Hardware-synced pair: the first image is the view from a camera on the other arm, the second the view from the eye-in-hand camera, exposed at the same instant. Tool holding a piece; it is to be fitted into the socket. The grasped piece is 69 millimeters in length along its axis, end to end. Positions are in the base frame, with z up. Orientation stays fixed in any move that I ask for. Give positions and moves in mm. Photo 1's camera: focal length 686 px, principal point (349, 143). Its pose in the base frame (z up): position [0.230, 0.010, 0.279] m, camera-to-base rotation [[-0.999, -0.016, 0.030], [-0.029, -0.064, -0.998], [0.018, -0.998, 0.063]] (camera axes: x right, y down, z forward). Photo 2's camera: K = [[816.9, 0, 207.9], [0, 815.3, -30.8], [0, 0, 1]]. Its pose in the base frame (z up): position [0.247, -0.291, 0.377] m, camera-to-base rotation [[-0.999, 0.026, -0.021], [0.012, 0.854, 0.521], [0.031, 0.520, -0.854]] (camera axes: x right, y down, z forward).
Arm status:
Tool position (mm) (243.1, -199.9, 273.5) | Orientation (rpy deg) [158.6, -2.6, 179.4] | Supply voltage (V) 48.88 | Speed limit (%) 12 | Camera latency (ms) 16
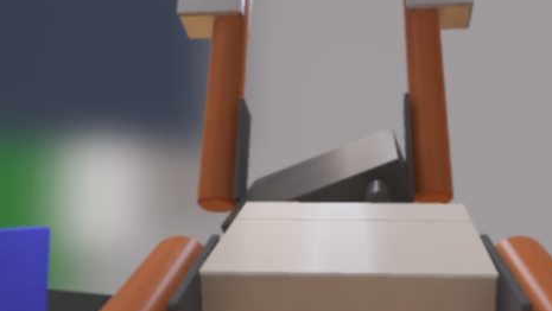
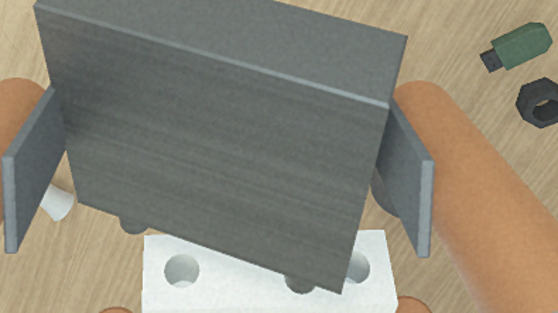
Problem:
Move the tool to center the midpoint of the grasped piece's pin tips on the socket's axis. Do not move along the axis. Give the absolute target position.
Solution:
(232.7, -199.7, 274.3)
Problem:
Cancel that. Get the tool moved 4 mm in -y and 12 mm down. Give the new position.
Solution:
(243.1, -203.9, 261.5)
